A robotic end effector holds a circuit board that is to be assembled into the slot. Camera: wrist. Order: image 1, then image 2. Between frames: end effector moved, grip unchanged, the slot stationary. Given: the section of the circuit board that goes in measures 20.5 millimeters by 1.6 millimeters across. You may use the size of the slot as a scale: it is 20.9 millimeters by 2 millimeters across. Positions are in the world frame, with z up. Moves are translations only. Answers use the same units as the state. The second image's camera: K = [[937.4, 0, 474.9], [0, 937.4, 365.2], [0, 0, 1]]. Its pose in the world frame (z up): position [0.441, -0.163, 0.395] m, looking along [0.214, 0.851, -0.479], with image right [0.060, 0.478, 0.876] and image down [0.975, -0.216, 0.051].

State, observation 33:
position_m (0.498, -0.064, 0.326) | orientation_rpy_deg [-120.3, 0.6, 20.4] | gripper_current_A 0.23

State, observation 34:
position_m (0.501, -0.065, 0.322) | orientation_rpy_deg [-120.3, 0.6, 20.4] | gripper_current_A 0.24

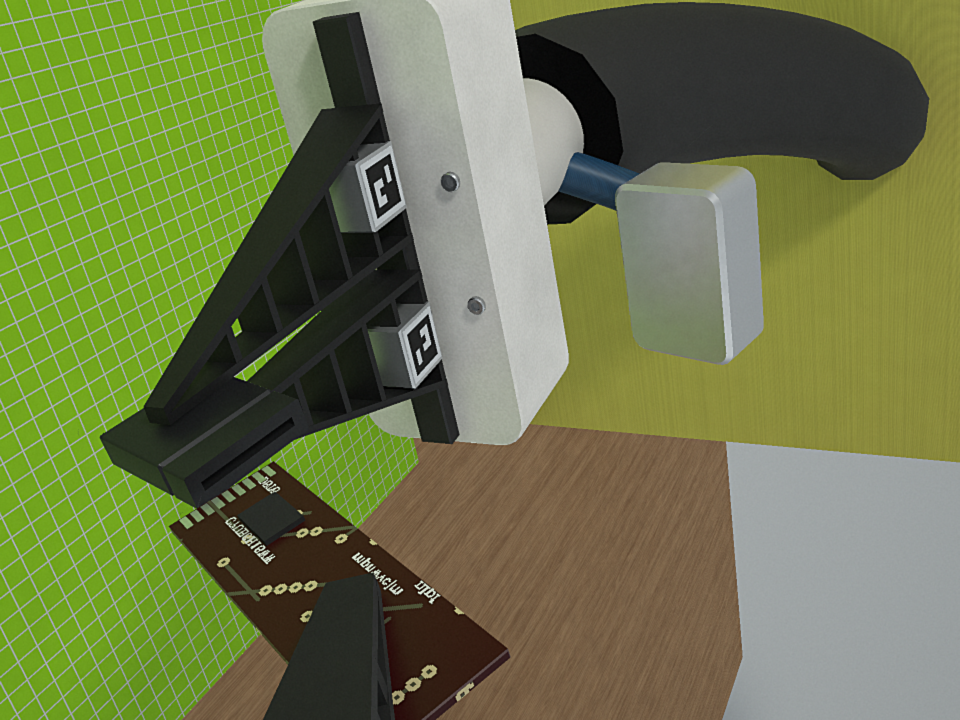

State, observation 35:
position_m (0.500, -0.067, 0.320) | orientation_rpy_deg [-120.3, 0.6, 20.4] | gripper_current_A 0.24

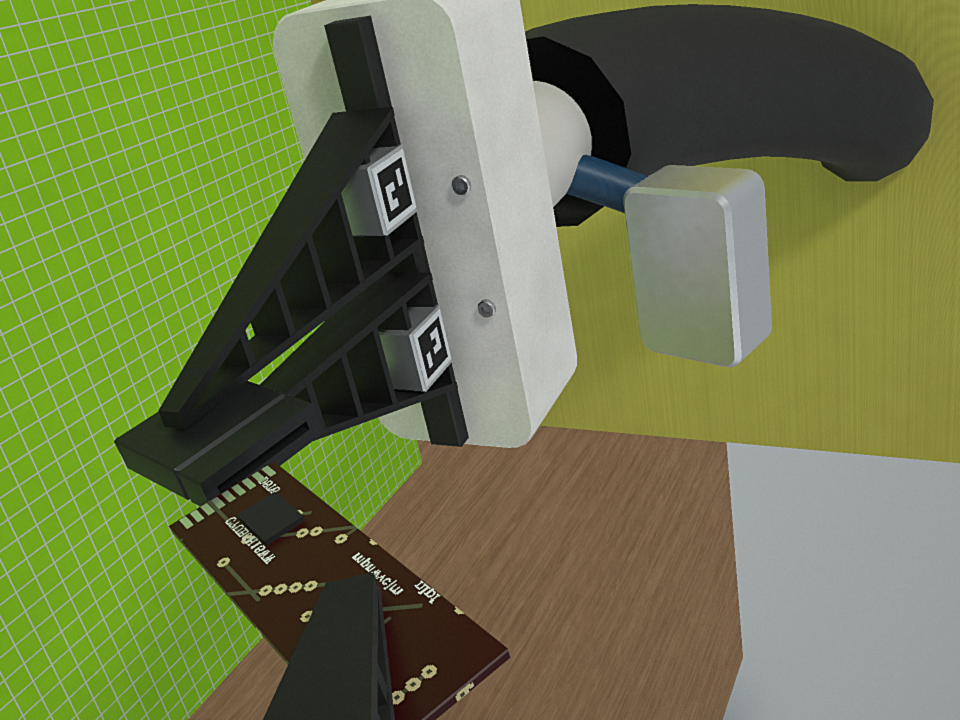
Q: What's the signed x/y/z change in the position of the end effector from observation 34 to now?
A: (-0.001, -0.002, -0.002)
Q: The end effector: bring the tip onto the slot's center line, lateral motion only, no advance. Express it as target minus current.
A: (-0.004, 0.010, 0.003)
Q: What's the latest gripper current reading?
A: 0.24 A
